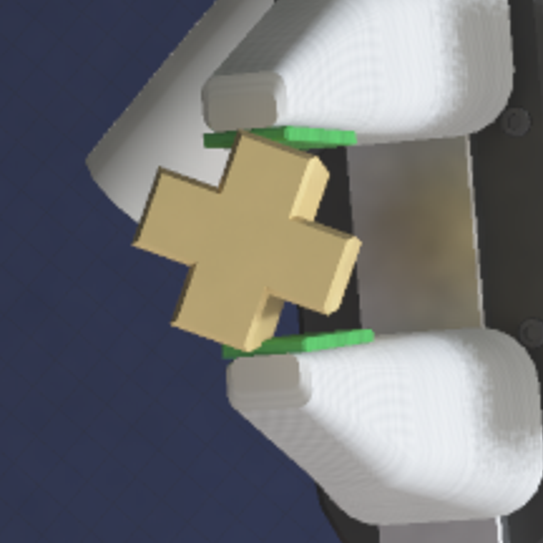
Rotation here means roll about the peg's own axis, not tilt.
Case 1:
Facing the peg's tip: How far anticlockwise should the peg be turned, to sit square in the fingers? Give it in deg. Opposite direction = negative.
24

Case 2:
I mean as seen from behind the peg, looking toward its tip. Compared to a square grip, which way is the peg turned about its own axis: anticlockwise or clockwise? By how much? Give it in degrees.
24 deg anticlockwise

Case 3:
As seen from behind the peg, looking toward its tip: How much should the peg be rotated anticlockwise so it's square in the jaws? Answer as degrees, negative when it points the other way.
-24
